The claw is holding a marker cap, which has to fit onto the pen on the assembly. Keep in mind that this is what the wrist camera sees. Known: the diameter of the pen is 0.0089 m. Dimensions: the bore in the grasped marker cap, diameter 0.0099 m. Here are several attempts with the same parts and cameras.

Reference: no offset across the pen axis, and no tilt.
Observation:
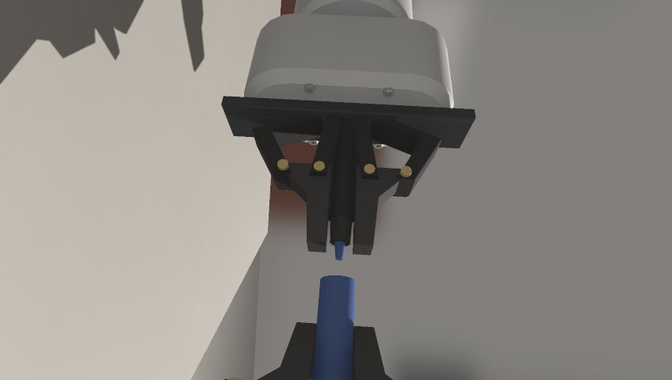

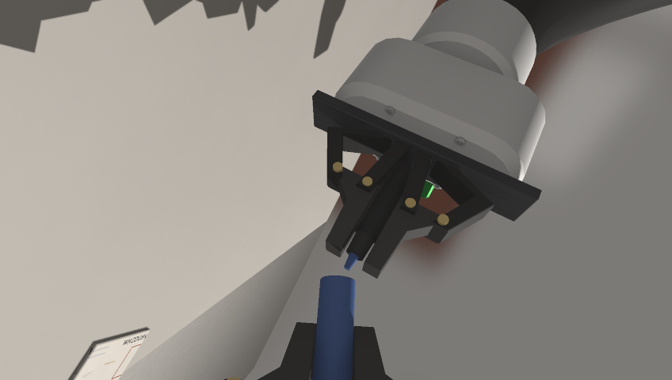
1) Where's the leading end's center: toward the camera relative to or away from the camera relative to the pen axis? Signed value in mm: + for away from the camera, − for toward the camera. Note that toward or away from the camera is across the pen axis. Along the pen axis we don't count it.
-10.8
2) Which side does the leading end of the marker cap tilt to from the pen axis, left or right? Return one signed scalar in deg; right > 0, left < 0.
-27

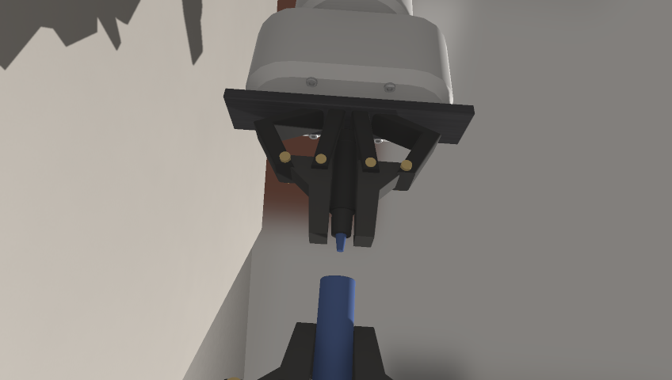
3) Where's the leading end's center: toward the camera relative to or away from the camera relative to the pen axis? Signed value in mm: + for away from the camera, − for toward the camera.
-0.2
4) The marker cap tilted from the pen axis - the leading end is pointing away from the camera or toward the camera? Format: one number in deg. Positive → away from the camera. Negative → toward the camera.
0
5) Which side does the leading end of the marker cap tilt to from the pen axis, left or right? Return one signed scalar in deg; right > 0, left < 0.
0

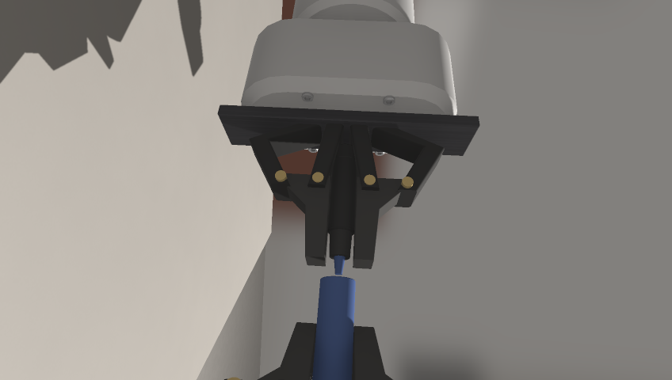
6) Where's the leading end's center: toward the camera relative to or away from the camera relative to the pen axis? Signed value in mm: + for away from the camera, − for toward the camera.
+0.3
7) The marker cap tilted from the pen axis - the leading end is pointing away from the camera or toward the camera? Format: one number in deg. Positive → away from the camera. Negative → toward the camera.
-2
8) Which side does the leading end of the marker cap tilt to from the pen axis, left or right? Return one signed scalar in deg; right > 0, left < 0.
0

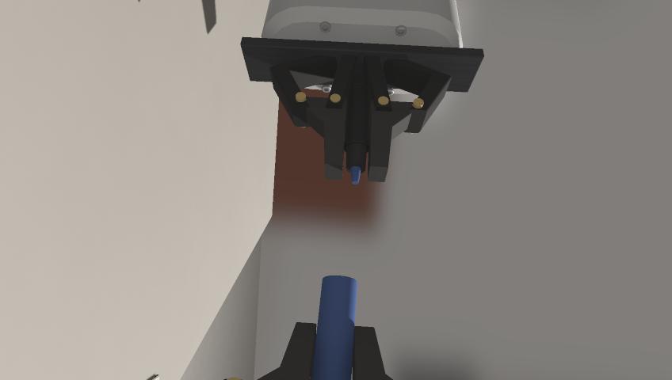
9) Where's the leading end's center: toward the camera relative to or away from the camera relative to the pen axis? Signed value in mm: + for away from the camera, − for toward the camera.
+8.2
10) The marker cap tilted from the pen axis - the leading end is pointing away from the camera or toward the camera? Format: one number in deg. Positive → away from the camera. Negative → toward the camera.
0
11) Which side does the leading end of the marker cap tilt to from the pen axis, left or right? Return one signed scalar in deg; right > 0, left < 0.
+2

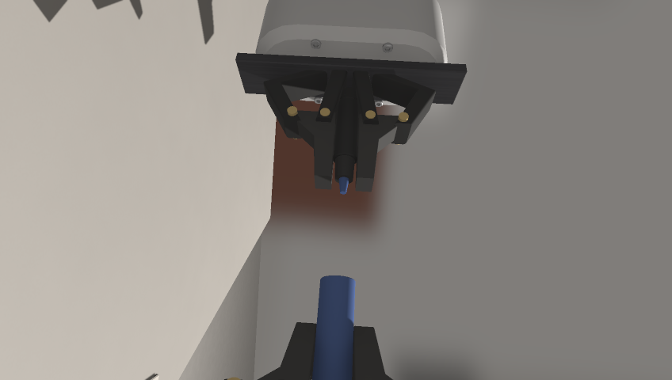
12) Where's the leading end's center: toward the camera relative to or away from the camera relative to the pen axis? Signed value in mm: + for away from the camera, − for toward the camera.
-1.6
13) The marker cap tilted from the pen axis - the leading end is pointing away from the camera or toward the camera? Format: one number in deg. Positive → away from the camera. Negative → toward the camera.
0
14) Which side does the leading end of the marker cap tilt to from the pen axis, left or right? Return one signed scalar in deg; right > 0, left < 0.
0

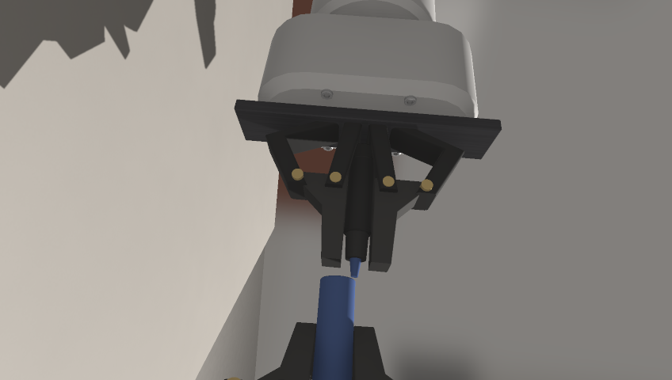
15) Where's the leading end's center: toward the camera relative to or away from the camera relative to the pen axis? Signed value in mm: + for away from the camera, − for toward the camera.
+3.2
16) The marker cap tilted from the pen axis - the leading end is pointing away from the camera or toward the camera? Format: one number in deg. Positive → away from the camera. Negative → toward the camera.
+1
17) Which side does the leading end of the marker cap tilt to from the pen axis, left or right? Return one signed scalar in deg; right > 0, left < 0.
-2

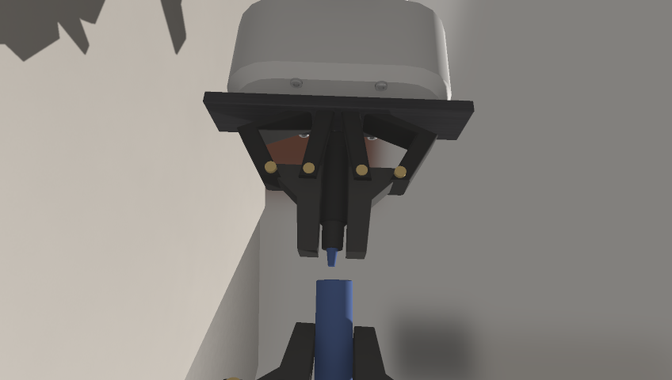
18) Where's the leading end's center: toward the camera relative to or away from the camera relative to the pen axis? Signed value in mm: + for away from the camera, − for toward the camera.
-2.0
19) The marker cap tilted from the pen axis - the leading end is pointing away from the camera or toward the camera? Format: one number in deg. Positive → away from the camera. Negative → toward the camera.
-6
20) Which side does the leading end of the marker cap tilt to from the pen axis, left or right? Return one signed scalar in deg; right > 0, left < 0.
-2
